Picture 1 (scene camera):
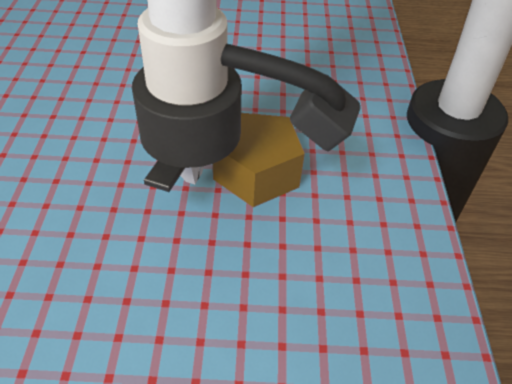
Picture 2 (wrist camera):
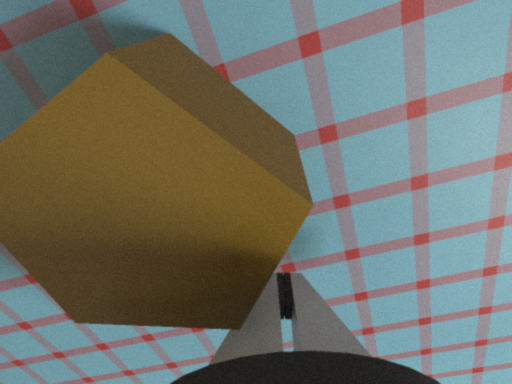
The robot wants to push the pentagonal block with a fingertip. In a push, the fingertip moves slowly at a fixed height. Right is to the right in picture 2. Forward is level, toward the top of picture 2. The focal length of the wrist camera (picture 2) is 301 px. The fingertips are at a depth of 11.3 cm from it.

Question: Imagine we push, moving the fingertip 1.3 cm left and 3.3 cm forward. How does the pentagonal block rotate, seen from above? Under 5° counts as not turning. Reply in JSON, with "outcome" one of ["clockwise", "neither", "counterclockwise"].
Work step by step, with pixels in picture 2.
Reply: The push goes from (282, 279) to (245, 207).
In picture 2, it goes mostly up.
The center of mass is at (165, 193). Projected to the push's height, it's at (172, 179).
The push's line passes right of the center of mass.
Pushing up, right of the center of mass, turns it counterclockwise.
Answer: {"outcome": "counterclockwise"}
